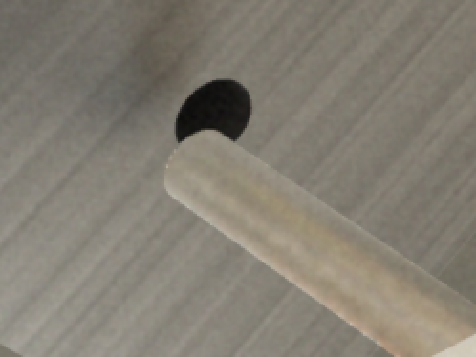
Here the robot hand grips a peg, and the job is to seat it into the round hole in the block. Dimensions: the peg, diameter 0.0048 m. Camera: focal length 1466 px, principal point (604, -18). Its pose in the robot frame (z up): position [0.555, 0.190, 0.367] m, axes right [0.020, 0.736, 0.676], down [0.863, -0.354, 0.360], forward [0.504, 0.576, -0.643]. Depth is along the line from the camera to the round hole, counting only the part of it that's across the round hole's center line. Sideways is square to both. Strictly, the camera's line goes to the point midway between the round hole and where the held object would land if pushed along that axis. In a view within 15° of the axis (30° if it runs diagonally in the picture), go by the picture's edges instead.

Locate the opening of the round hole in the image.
(214, 117)
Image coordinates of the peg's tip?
(189, 159)
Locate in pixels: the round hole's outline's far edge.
(238, 138)
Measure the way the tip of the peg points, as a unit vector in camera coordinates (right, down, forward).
[-0.79, -0.41, 0.45]
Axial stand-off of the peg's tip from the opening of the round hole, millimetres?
3.9 mm
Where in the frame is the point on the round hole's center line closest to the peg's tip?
(245, 143)
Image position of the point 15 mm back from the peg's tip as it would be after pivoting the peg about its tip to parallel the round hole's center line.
(322, 277)
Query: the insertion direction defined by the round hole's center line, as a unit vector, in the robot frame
[0.00, 0.00, -1.00]
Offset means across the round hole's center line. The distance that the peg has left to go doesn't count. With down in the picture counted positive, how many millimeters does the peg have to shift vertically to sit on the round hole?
-3.0 mm
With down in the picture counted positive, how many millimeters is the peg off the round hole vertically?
3.0 mm
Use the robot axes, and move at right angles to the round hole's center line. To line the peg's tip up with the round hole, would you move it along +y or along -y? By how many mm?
3.8 mm +y
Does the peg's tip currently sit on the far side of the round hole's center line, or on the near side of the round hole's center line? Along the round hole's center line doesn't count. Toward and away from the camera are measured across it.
near side
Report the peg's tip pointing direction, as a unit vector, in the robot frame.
[-0.14, -0.18, -0.97]
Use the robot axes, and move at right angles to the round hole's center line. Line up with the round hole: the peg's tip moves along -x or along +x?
+x
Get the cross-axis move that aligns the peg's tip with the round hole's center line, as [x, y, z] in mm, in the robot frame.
[0.8, 3.8, 0.0]
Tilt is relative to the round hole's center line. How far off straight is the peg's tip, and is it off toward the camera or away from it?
12°, toward the camera
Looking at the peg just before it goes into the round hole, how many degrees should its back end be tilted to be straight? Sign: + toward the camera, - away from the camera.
+12°
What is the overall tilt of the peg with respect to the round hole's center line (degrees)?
13
